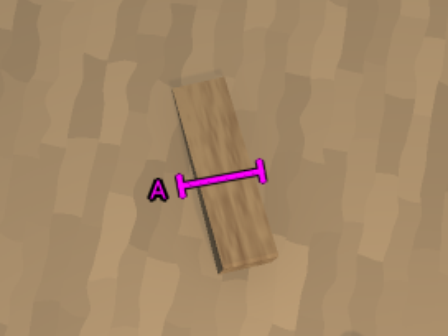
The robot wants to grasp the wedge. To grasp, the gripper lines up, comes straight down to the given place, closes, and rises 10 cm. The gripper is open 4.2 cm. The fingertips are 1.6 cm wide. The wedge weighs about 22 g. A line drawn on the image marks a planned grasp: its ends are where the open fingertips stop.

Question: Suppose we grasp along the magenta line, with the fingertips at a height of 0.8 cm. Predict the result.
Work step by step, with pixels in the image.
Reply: Open fingertips: (180, 186) and (261, 171)
Way in: clear.
The fingers overlap it by 0.7 cm from their tips.
Width at the pads: 2.8 cm
Once gripped, the pads press on it head-on.
Weight: about 22 g
Center of mass: (228, 195), 0.9 cm horizontally from the middle of where it's gripped
The pads can hold that.
Answer: It's held firmly, and lifts cleanly.
